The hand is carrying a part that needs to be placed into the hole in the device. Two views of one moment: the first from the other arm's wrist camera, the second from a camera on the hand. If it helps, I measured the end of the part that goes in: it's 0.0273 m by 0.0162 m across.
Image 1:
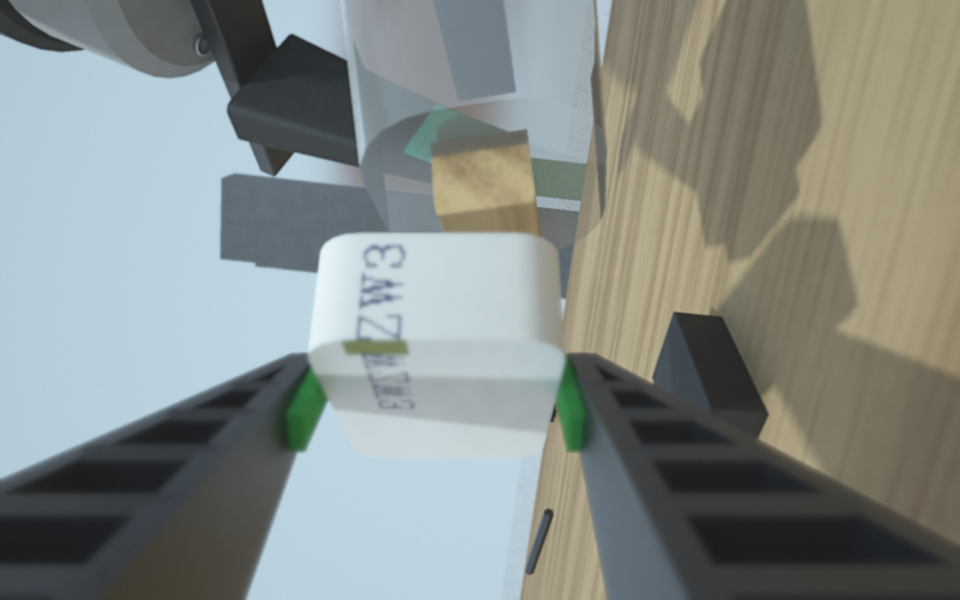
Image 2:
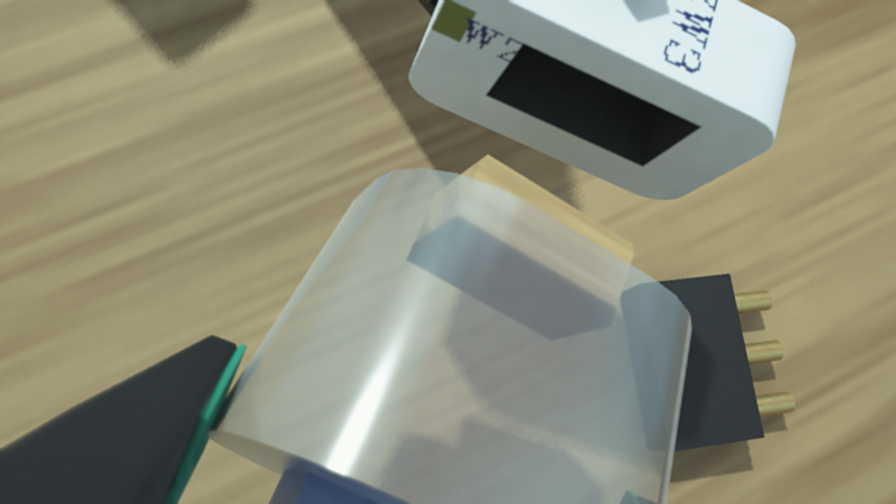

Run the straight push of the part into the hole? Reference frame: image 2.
No. Swing the part's rear end 2.7° to the right and 5.1° further from the camera, pivoting on its tip. Turn it 8.2° anticlockwise, as seen from its rear end. Shift the part 3 mm to the right and 9 mm nearer to the camera. Then guide it straight in.
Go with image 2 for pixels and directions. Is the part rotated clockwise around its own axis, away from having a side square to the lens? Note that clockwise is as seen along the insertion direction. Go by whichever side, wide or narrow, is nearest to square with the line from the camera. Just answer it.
Yes
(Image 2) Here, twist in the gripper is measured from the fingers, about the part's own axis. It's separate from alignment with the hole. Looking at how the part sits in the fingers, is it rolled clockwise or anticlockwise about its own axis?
Clockwise
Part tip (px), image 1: [495, 247]
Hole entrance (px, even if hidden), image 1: [437, 321]
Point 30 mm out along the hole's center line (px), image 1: [441, 178]
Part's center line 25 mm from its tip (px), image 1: [484, 132]
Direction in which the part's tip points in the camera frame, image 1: [0.07, 0.91, -0.42]
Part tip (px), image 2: [535, 214]
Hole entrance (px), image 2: [588, 110]
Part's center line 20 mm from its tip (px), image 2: [490, 330]
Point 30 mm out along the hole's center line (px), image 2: [530, 295]
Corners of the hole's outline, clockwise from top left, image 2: [523, 42], [702, 126], [642, 166], [485, 95]
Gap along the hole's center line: 15 mm
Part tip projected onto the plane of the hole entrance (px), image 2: [561, 134]
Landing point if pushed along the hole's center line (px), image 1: [495, 321]
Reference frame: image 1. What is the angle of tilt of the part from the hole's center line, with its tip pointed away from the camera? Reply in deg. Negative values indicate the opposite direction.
3.9
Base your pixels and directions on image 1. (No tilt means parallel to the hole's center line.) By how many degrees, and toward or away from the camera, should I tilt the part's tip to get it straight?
3.9 degrees, toward the camera.
